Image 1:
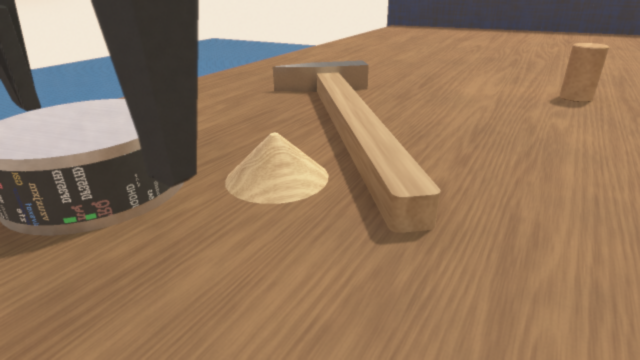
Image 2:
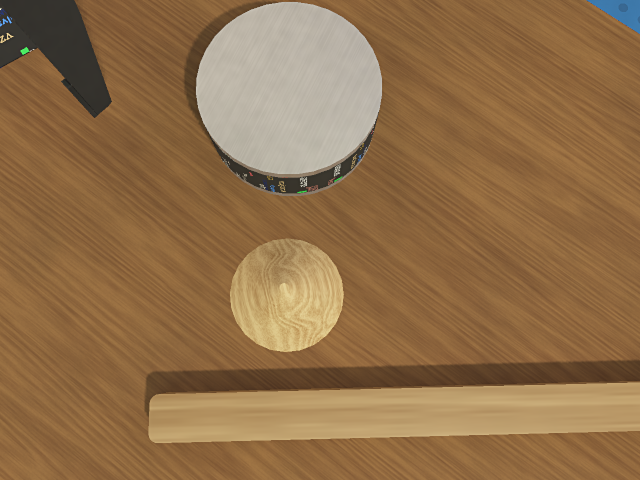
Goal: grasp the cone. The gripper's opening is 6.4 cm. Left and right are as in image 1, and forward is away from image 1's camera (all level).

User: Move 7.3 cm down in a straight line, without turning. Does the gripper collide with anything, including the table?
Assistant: Yes
